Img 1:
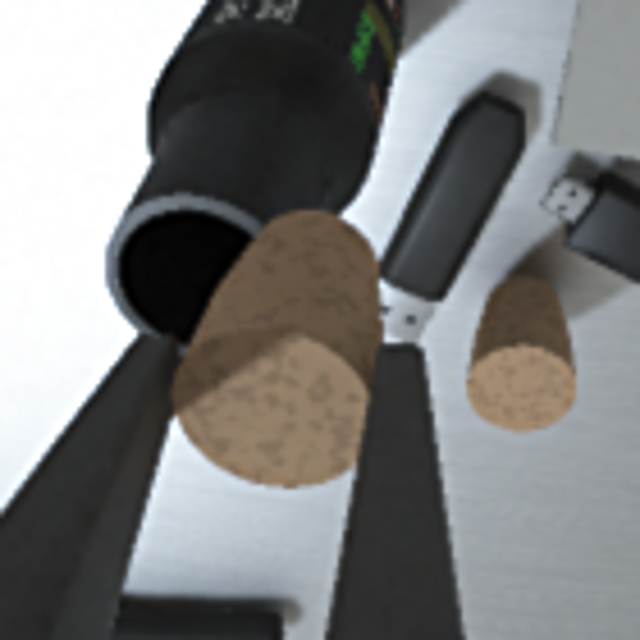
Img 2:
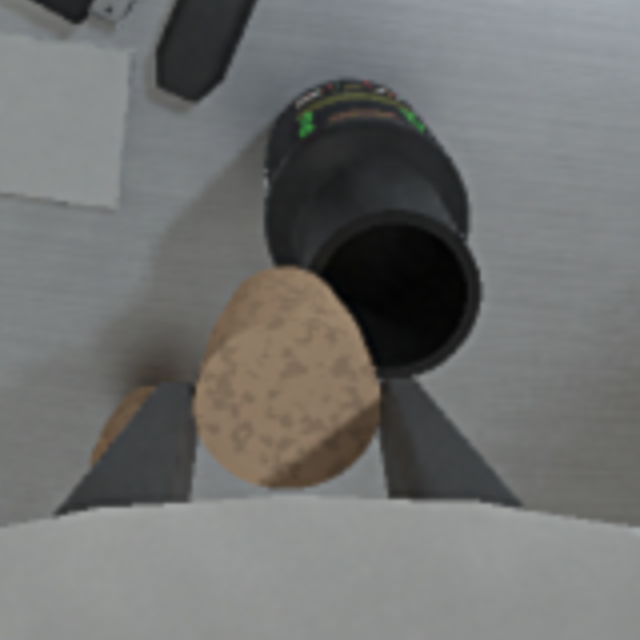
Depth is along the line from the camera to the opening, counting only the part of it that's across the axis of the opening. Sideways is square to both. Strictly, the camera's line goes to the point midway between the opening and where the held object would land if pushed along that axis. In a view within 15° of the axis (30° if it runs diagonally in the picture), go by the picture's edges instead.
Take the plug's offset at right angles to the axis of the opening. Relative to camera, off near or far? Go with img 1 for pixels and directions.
Near
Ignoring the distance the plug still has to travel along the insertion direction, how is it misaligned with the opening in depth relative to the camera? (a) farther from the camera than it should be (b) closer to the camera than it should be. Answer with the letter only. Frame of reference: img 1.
b
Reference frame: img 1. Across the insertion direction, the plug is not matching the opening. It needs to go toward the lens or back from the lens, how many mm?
Back from the lens, 7.6 mm.
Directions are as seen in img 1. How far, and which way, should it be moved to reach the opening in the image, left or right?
12.0 mm left
